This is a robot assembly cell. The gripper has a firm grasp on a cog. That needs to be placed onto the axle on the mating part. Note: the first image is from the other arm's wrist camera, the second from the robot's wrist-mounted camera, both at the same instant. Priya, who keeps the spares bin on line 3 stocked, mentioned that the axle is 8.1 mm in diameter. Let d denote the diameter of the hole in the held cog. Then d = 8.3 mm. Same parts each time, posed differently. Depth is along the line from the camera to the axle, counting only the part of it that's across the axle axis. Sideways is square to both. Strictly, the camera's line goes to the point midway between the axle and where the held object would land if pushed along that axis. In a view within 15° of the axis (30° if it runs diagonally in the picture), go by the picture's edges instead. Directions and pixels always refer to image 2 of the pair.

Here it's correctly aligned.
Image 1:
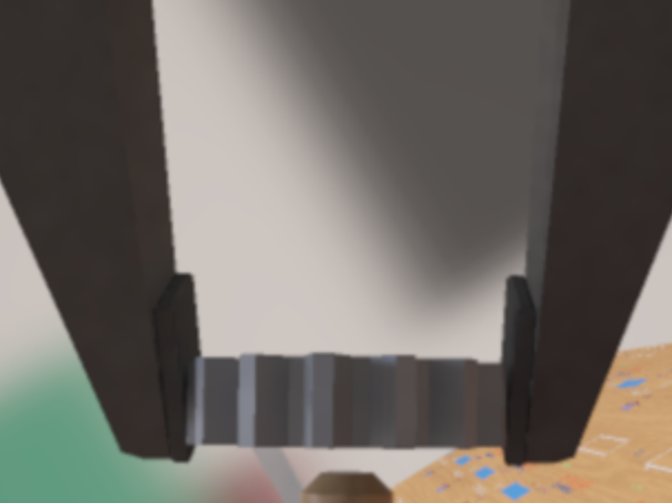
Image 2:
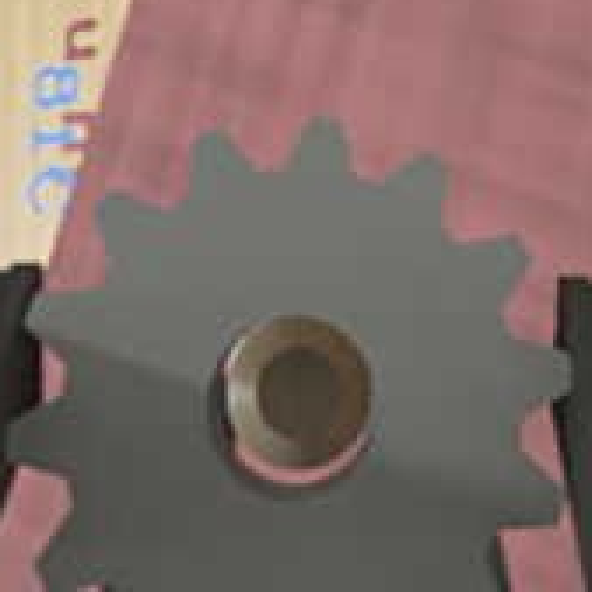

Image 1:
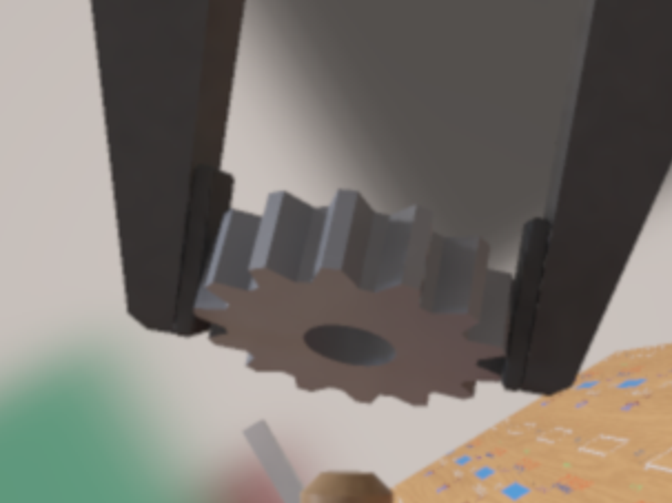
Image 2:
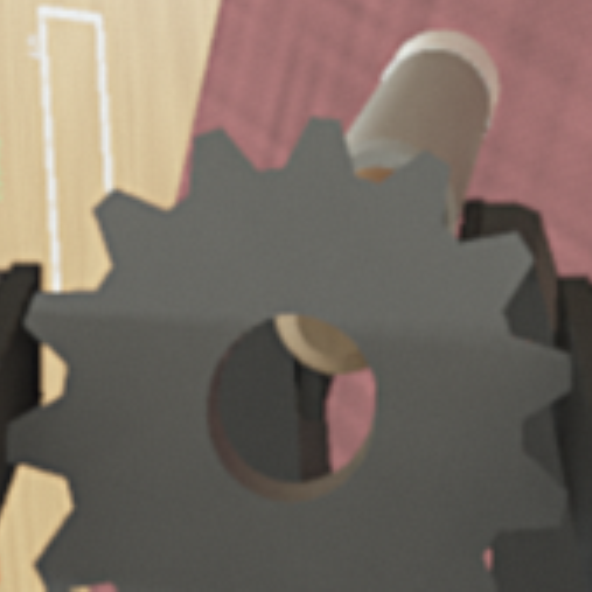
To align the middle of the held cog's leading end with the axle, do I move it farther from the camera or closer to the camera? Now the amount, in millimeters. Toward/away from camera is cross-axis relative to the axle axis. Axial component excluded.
0.0 mm

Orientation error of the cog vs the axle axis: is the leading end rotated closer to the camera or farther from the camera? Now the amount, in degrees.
farther, 21°
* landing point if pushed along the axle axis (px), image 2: (333, 318)

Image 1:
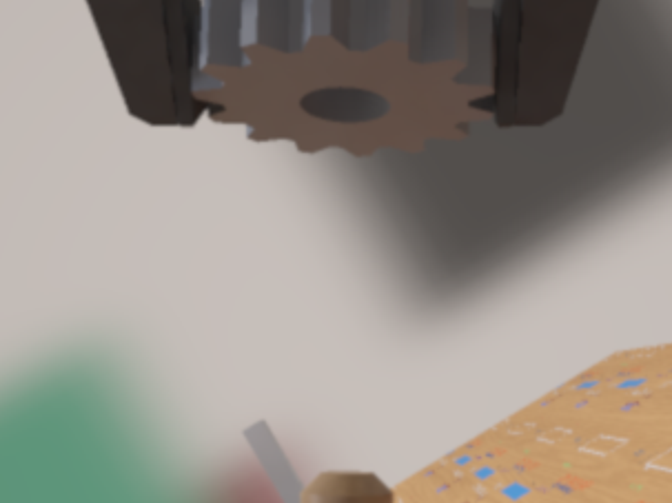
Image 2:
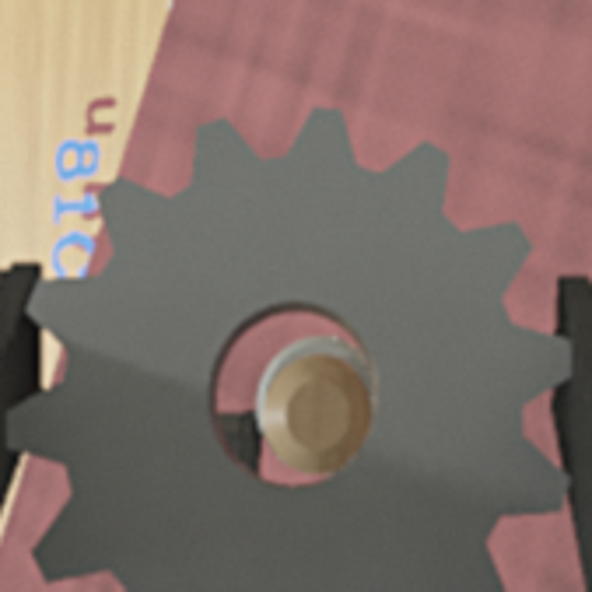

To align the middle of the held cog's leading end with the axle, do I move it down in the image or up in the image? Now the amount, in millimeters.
down, 2.2 mm

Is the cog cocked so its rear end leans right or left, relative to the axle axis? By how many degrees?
right, 1°

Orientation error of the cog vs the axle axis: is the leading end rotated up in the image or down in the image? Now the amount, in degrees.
down, 3°
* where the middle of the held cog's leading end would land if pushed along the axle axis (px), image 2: (307, 382)

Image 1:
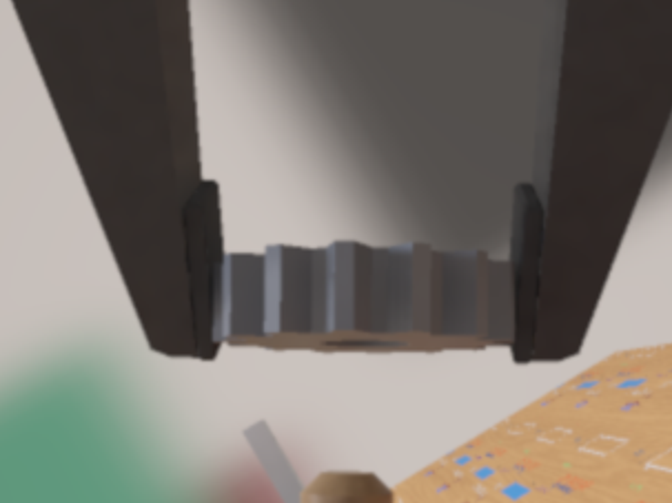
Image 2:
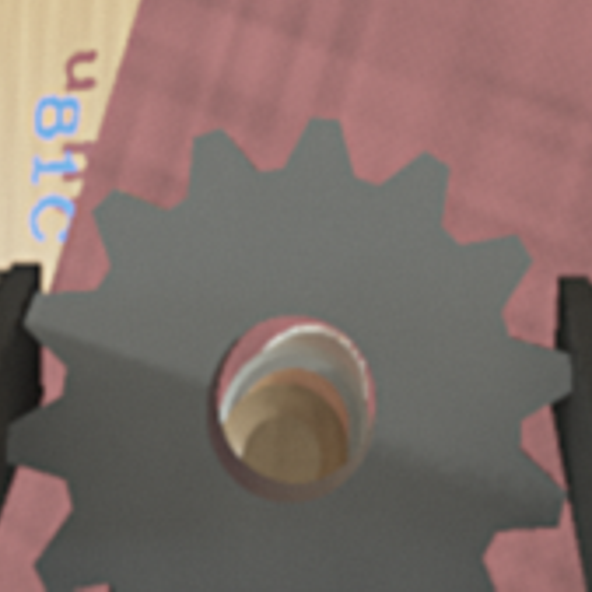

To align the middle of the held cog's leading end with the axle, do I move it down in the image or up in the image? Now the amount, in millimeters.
down, 4.2 mm

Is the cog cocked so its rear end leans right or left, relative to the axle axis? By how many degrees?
0°

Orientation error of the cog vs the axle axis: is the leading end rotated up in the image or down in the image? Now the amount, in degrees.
0°
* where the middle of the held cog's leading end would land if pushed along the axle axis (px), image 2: (304, 382)

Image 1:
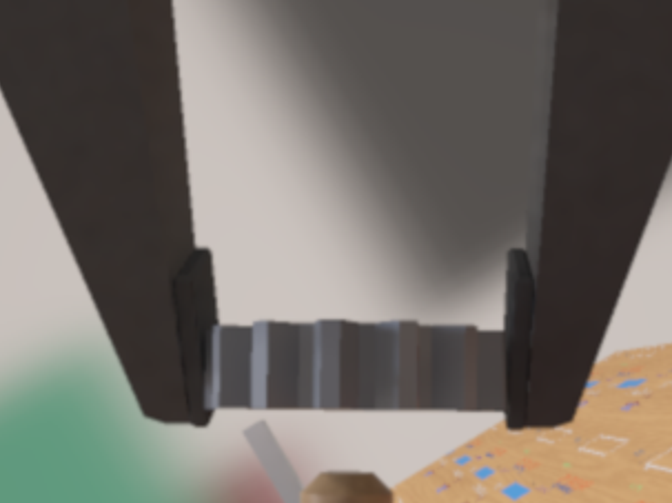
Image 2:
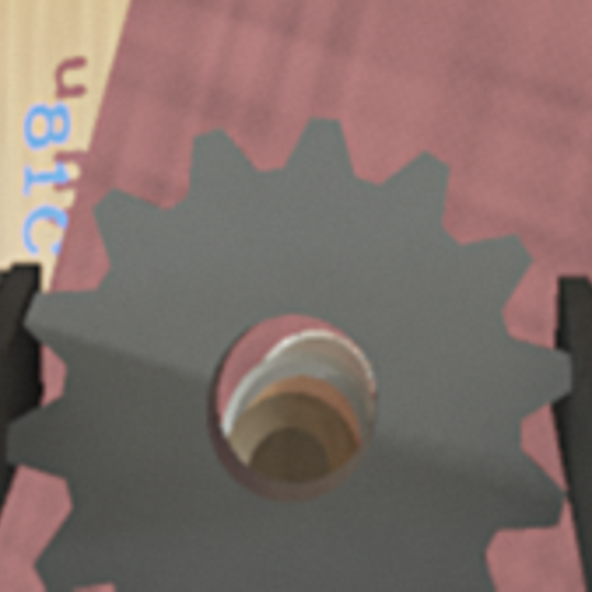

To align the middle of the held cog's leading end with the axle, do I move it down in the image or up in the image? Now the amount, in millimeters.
down, 4.3 mm

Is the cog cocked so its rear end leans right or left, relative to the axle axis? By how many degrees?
0°

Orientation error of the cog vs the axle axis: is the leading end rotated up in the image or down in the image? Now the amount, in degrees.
0°
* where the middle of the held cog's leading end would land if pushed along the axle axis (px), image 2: (300, 389)

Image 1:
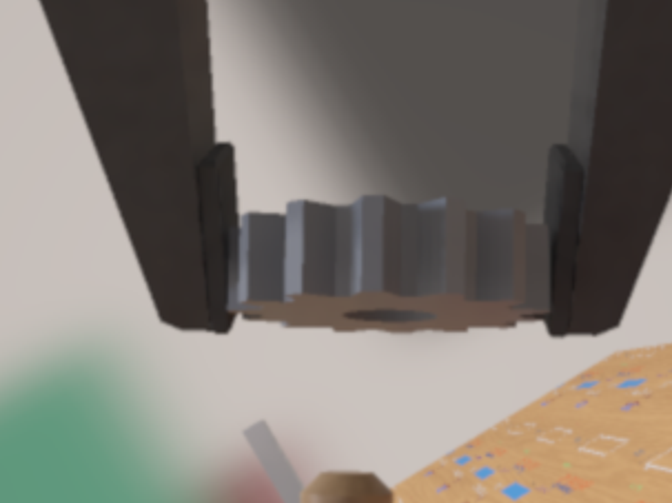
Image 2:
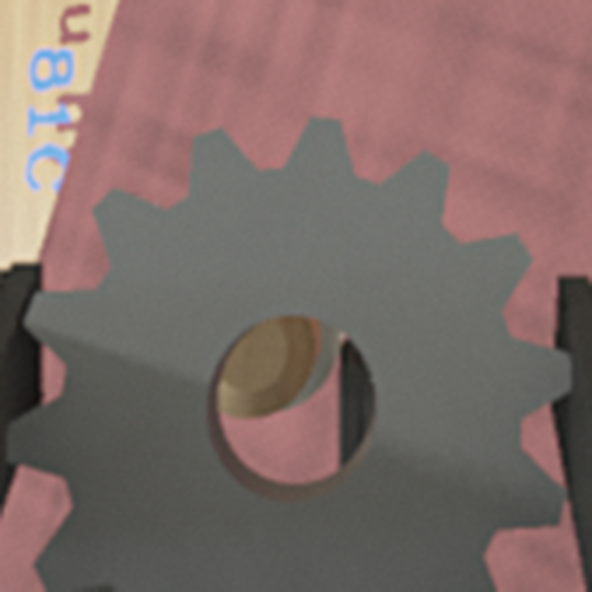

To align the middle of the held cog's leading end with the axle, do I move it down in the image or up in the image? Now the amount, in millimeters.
up, 1.5 mm

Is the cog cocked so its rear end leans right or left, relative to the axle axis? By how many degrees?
0°

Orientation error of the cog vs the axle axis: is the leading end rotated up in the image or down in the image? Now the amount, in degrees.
down, 1°
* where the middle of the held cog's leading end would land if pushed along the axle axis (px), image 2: (305, 376)
